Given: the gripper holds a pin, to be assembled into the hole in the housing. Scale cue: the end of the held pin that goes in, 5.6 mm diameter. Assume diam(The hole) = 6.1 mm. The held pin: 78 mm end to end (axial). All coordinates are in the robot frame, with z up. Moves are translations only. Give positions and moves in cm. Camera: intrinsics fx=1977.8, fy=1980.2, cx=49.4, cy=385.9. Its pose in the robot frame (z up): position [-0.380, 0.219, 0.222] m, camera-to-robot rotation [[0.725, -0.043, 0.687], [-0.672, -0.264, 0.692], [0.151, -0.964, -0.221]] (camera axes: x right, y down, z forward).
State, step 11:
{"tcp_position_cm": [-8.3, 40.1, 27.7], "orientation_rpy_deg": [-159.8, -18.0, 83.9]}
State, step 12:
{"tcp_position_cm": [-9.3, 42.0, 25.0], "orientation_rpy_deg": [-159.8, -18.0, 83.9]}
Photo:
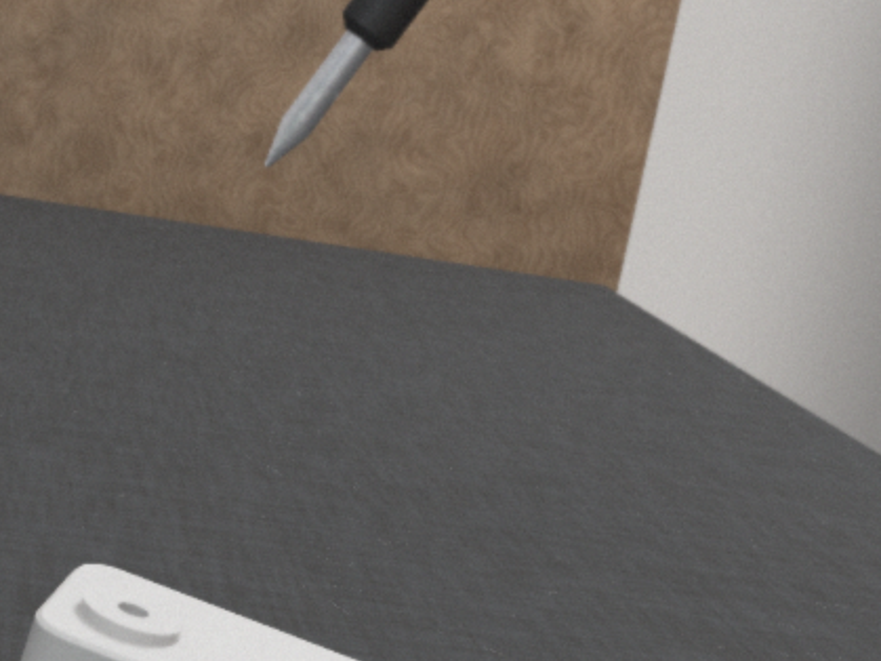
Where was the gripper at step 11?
[-8.3, 40.1, 27.7]
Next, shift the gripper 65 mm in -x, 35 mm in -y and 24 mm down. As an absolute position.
[-15.8, 38.5, 22.6]
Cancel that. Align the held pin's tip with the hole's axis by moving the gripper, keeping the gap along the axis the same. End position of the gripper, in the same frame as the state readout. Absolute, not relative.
[-9.1, 41.8, 25.0]
